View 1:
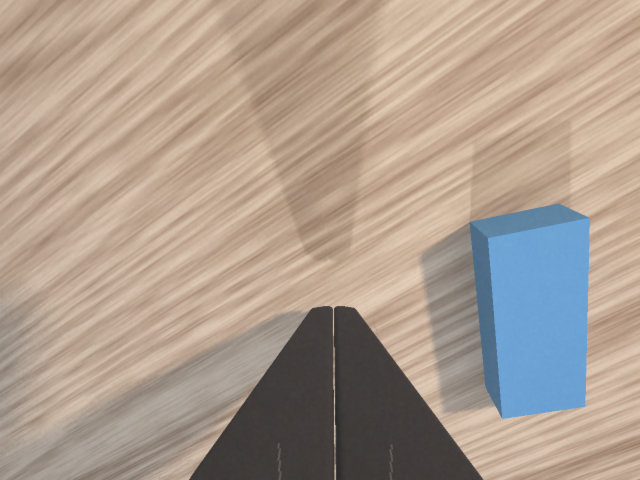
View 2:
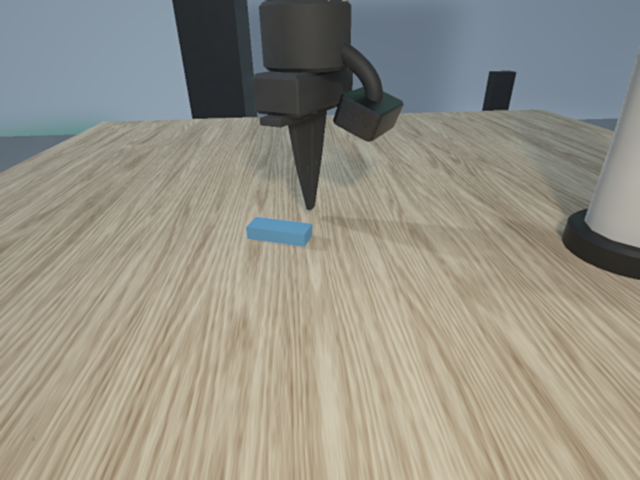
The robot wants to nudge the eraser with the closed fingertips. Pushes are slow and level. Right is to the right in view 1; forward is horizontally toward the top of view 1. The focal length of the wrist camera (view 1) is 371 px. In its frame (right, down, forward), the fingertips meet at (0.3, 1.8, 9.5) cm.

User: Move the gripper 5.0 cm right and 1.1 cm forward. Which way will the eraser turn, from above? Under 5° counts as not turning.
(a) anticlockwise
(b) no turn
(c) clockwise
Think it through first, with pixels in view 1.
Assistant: The push goes from (333, 311) to (542, 274).
In view 1, it goes mostly right.
The center of mass is at (529, 316). Projected to the push's height, it's at (532, 320).
The push's line passes above the center of mass.
Pushing right, above the center of mass, turns it clockwise.
Answer: c
